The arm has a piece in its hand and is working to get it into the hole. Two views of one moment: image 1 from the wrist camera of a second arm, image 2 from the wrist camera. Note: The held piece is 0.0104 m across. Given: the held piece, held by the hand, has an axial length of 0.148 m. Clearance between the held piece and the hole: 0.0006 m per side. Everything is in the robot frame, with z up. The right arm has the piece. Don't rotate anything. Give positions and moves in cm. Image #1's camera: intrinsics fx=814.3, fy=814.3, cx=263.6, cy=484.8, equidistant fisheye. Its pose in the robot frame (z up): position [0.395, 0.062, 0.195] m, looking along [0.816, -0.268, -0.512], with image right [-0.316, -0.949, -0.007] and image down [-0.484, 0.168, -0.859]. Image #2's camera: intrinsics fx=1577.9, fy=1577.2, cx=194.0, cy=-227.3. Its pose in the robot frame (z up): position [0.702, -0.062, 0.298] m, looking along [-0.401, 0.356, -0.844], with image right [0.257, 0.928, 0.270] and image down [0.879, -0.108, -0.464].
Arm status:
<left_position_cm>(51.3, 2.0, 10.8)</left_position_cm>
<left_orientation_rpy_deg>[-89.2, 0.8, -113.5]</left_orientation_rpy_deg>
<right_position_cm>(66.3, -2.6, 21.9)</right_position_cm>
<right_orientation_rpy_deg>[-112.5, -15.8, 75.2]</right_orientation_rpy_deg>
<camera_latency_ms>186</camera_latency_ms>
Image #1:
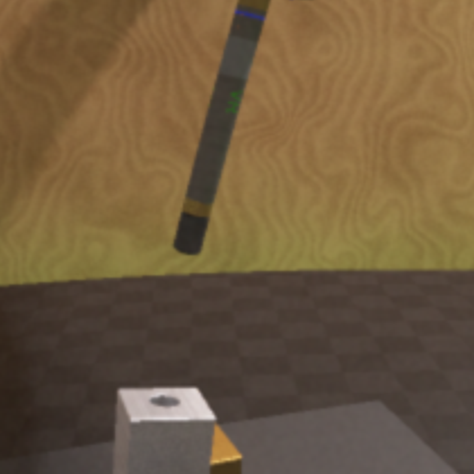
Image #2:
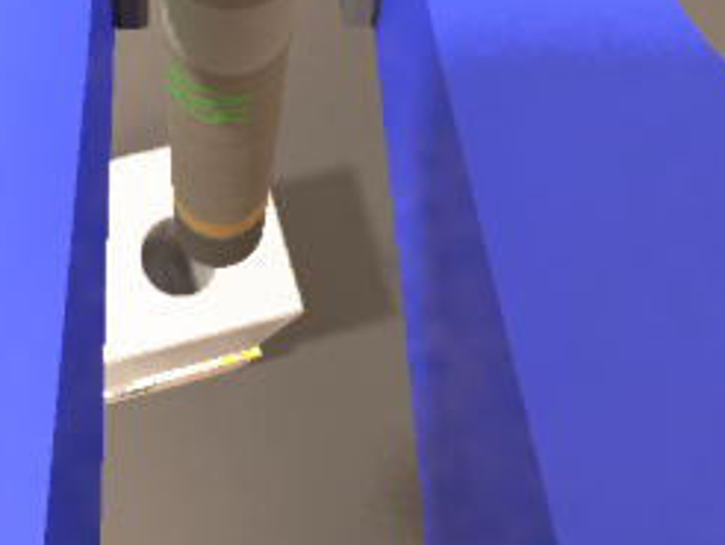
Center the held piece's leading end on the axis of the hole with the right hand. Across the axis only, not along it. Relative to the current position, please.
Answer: (-0.5, 0.4, 0.1)
